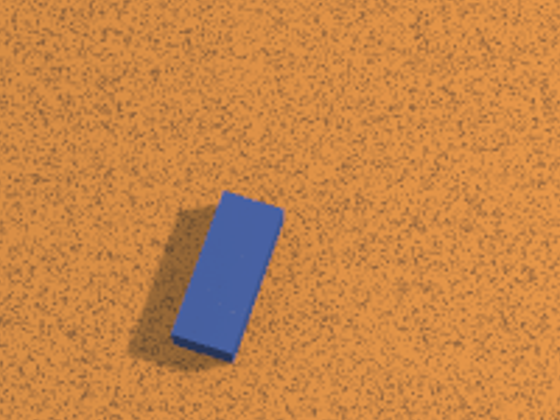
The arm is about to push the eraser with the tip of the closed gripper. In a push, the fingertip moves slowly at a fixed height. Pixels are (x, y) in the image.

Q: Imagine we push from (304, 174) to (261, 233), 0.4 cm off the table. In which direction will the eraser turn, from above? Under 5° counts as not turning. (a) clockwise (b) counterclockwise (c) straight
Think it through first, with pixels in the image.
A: In the image, it goes mostly down.
The center of mass is at (228, 276).
The push's line passes through the center of mass.
Pushing down, through the center of mass, slides it with almost no turn.
Answer: c
